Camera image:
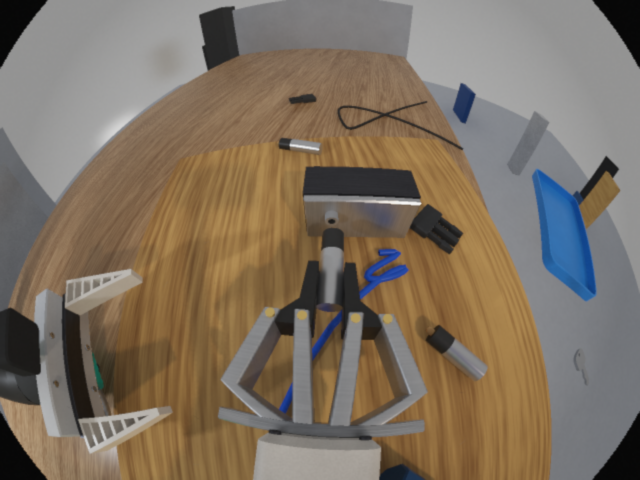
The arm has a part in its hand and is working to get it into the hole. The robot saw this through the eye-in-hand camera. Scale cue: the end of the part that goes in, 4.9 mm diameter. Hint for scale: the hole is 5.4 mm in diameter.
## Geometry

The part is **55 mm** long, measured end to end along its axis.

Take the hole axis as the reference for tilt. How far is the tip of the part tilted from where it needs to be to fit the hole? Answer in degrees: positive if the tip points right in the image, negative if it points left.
+2°

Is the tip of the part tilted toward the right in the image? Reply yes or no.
yes

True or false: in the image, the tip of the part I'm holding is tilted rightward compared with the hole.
True

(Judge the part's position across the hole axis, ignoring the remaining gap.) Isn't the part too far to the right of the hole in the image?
Yes

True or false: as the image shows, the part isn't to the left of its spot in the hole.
True

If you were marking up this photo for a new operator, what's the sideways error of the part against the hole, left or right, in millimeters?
Right, 1.2 mm

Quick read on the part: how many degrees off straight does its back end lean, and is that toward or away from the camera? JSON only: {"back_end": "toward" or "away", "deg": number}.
{"back_end": "toward", "deg": 3}

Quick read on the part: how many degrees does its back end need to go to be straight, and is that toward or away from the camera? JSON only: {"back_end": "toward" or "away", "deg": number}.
{"back_end": "away", "deg": 3}

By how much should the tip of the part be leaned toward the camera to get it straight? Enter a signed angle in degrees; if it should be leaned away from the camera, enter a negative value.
3°
